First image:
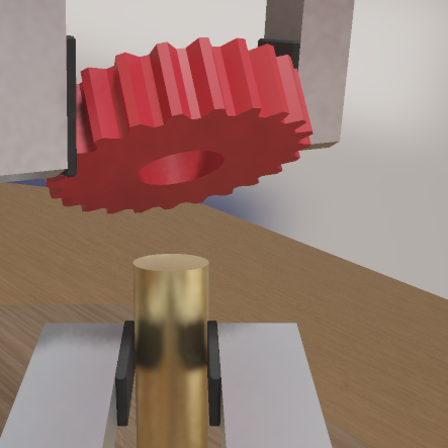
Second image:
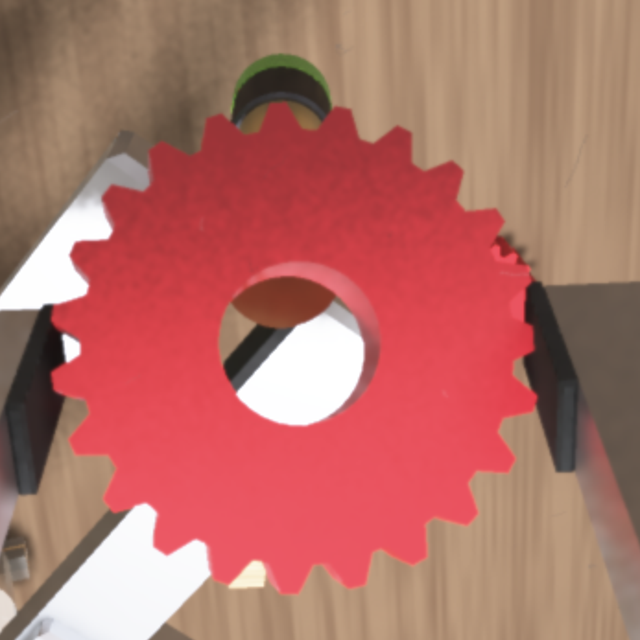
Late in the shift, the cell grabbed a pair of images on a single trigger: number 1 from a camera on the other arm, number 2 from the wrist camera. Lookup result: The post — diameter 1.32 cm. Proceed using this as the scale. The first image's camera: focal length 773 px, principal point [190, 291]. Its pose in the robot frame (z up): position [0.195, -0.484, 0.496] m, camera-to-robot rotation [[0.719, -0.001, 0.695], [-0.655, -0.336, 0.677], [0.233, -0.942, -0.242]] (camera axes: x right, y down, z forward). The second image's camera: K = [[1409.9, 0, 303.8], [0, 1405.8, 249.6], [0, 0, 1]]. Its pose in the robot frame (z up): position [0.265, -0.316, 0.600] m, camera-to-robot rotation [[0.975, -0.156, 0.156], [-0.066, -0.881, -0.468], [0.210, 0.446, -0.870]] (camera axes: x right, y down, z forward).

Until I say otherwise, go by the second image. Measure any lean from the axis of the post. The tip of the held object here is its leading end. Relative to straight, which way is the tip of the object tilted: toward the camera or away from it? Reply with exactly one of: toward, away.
away
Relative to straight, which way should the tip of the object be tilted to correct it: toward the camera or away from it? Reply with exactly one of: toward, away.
toward
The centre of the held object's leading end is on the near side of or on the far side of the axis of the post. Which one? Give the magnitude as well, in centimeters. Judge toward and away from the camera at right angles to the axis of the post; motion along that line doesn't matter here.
far side, 0.21 cm
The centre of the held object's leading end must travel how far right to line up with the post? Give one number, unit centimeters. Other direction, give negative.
-0.07
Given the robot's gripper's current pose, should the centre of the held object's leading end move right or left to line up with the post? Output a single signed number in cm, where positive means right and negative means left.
-0.07
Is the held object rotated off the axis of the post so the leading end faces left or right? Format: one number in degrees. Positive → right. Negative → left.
-6
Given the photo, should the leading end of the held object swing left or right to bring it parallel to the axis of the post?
right
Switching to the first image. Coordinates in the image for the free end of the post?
[170, 262]
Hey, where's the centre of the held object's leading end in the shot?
[181, 168]
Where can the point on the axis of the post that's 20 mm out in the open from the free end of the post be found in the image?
[170, 145]
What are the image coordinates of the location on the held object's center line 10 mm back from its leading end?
[169, 113]
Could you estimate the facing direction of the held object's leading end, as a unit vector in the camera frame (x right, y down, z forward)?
[0.20, 0.96, -0.17]
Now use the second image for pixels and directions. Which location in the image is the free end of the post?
[281, 272]
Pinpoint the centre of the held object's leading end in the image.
[288, 350]
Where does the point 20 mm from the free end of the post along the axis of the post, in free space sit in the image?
[280, 345]
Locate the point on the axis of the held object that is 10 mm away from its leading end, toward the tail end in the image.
[299, 343]
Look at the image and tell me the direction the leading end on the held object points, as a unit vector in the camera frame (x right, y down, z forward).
[-0.11, 0.14, 0.98]
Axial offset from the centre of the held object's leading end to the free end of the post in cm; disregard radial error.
1.63 cm
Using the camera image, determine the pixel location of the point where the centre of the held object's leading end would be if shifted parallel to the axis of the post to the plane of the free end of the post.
[287, 290]
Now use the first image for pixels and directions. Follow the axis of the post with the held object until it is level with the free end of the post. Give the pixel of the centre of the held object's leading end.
[181, 263]
